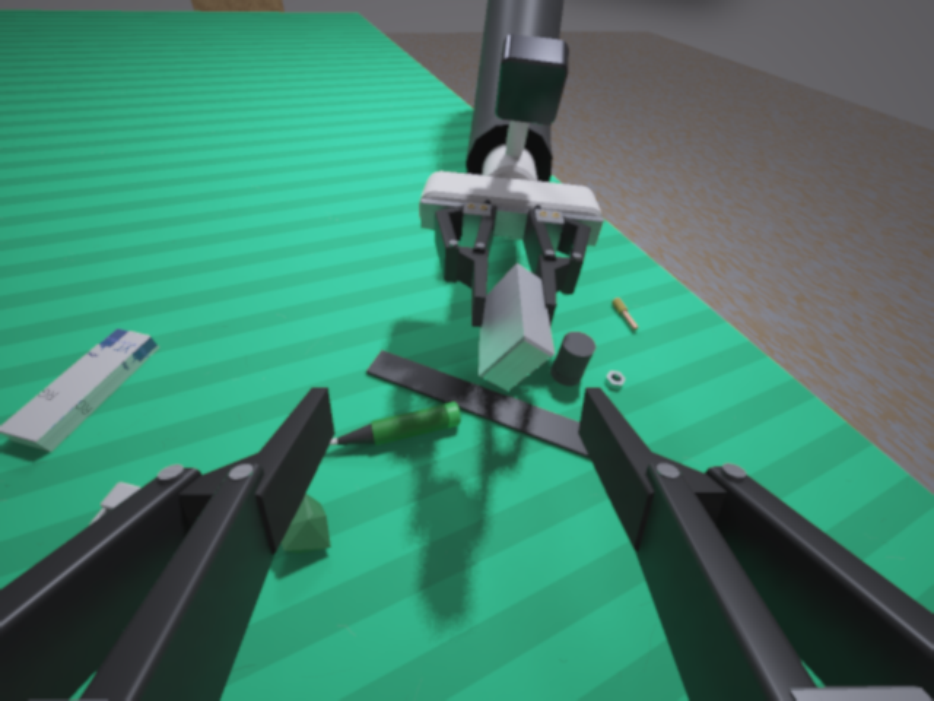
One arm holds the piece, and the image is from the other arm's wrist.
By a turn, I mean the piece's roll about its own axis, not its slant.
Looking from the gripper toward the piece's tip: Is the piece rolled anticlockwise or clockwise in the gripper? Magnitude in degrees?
Anticlockwise, 32°
